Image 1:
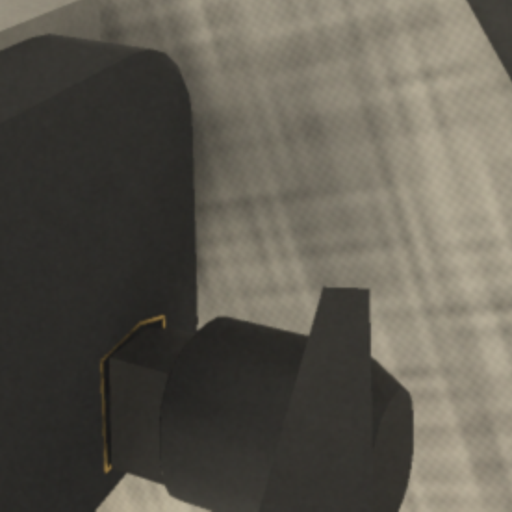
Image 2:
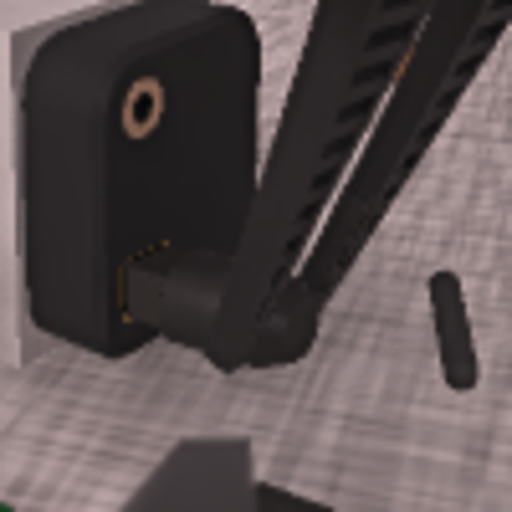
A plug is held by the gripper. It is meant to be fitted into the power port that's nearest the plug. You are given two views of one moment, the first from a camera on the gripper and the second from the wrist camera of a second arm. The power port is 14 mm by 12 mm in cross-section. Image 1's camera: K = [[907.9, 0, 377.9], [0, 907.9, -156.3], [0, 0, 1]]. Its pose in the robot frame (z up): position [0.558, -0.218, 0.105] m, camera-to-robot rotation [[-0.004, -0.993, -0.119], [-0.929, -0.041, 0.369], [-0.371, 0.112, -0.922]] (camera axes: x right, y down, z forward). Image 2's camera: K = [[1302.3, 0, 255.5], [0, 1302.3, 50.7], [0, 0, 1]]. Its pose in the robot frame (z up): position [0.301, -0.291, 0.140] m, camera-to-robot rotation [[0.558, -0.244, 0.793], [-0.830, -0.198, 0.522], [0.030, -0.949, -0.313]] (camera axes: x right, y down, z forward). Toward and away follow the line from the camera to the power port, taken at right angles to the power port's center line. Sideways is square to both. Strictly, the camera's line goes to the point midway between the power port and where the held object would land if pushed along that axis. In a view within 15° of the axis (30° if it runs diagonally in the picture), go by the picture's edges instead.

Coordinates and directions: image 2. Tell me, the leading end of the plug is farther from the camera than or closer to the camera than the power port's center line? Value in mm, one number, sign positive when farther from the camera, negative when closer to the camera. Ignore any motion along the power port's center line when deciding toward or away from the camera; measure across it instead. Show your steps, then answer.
Image 2: tip at (144,283), power port at (142,282)
Image 1: tip at (139,386), power port at (135,382)
Let g be the gap along the axis, d the offset away from image 2's camera, and s the offset downward in image 2
s ≈ -0.1 mm
In image 2 it looks 0.5 mm out along the axis: 0.84 g + 0.55 d = 0.5
In image 1 it looks 0.2 mm across the axis (down is positive): -0.99 d - 0.15 s = 0.2
Solving: g = 0.7 mm, d = -0.2 mm
Answer: -0.2
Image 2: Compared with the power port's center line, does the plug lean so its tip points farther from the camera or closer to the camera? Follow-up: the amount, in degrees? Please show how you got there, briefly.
Tip at (144,283)
30 mm back along its center line: (280,321)
If it were straight, that would be at (275,331)
The difference has a component of 2.2 px farther from the camera
At about 2.53 px/mm, that's 2.2 / 2.53 = 0.9 mm
Its back end leans asin(0.9 / 30) = 2° that way, so its tip points closer to the camera
Answer: closer, 2°
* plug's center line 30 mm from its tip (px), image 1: (355,447)
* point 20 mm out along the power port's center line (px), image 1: (276,426)
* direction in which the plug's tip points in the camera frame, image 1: [-0.91, 0.01, 0.41]
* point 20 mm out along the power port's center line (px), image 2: (226,314)
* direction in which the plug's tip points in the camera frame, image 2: [-0.86, -0.15, 0.48]
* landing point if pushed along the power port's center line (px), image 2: (141,281)
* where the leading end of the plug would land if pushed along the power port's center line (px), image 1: (134,384)
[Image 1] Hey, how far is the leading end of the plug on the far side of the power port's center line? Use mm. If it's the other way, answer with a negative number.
-0.1
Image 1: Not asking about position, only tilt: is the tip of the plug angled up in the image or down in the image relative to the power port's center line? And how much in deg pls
down, 1°
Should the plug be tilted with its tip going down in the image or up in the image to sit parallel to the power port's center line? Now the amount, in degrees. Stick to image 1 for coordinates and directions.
up, 1°
